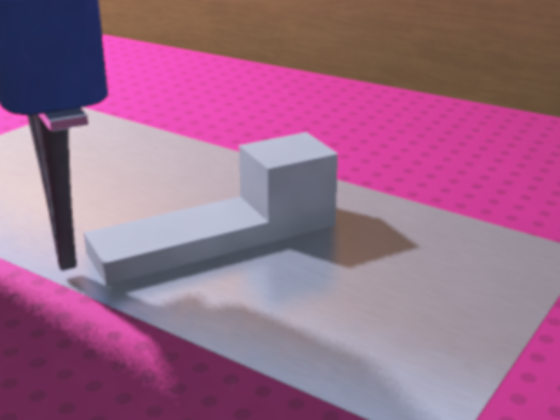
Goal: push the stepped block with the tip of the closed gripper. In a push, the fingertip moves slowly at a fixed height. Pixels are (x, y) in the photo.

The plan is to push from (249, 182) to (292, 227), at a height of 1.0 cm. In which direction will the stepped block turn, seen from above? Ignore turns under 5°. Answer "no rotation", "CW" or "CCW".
CW
